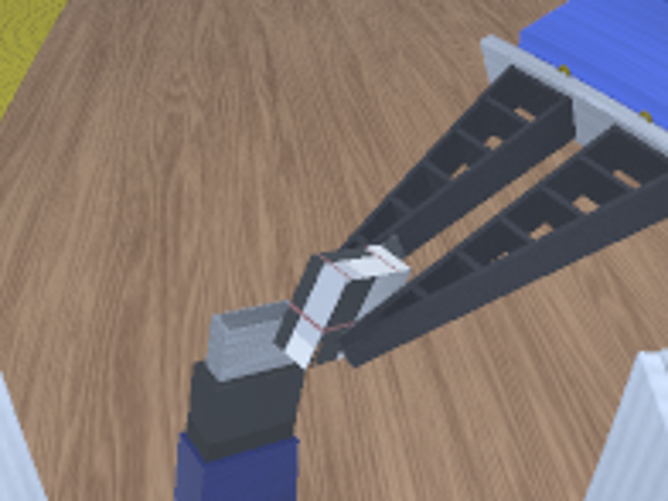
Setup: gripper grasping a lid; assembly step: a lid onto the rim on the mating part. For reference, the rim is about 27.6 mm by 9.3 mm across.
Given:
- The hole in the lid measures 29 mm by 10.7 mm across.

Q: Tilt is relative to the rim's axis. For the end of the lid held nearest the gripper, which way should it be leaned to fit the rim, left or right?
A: left

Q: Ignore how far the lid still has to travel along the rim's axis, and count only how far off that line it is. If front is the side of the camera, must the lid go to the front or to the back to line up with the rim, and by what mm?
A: To the back, 18.1 mm.

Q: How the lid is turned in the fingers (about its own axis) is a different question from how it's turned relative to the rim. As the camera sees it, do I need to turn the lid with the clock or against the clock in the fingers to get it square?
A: with

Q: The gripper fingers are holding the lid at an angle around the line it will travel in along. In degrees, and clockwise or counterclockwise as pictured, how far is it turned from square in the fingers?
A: 15 degrees, counterclockwise

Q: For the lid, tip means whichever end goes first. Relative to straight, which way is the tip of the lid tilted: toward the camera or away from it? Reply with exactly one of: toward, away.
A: toward

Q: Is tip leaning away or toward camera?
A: toward

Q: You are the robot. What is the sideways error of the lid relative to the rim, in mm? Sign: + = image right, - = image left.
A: +20.5 mm

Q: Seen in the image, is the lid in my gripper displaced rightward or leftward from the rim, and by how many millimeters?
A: Rightward, 20.5 mm

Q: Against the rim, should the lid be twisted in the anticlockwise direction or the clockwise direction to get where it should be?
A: clockwise

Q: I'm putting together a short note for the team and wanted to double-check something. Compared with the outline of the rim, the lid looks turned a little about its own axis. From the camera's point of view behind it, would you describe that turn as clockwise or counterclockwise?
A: Counterclockwise

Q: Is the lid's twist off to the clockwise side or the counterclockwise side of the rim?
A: counterclockwise
